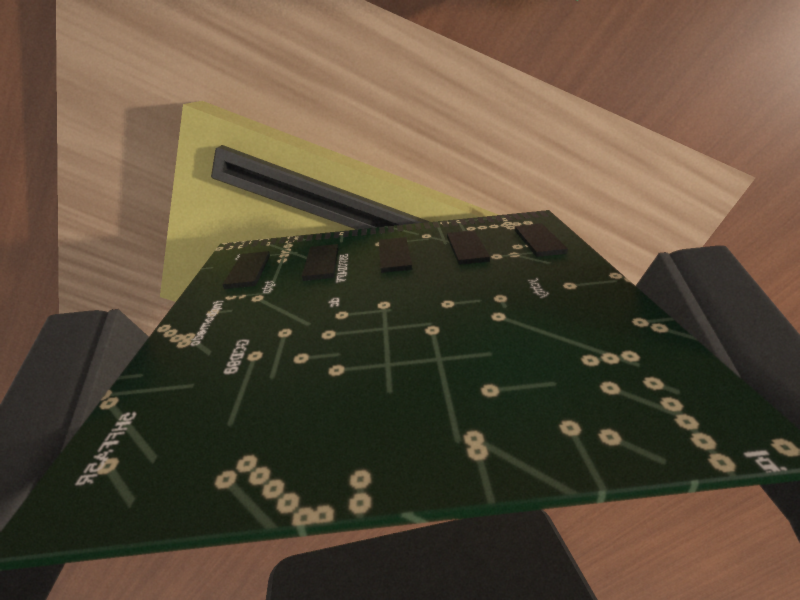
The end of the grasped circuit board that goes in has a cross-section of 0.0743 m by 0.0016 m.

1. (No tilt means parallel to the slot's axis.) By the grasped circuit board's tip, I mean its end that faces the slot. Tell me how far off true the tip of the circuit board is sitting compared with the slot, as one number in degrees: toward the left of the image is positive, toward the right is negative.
4°

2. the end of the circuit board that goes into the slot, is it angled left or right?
left

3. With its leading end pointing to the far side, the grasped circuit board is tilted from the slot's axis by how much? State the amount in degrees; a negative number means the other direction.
-1

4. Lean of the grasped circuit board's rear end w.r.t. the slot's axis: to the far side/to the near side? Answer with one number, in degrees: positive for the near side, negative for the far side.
-1

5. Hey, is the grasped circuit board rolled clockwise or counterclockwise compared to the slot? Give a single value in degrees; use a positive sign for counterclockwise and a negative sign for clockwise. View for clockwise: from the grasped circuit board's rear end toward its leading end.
25

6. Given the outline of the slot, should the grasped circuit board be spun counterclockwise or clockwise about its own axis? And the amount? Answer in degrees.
25° clockwise

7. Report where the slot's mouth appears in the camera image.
(386, 225)

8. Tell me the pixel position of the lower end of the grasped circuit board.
(385, 229)

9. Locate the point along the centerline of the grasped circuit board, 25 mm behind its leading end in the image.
(391, 281)

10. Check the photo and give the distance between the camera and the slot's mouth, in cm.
10.0 cm

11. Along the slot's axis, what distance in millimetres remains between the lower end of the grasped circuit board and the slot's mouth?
3 mm

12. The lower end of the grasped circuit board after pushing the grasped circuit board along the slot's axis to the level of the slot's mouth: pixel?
(386, 225)

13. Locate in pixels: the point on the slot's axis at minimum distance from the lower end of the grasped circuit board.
(386, 229)
